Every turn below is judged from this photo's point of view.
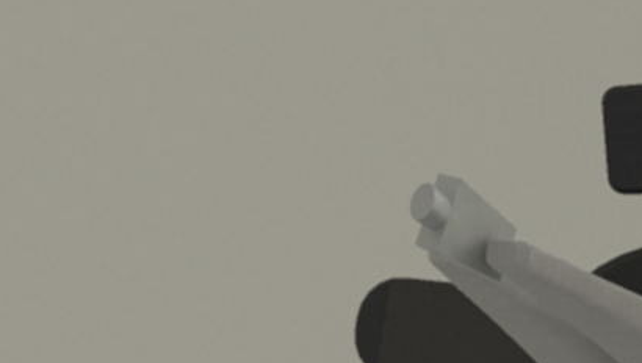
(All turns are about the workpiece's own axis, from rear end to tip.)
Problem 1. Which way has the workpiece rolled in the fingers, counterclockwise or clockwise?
Clockwise
